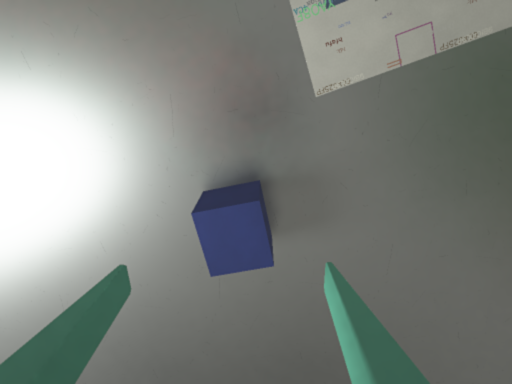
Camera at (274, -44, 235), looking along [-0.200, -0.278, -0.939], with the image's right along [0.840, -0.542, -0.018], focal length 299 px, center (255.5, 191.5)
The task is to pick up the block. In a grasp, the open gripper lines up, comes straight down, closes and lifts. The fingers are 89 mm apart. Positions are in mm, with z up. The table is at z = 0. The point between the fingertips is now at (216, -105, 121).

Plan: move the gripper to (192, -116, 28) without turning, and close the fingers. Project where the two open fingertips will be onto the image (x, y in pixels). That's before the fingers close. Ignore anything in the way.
(165, 228) and (280, 226)

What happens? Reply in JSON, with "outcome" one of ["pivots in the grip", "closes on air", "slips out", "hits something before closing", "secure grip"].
{"outcome": "secure grip"}
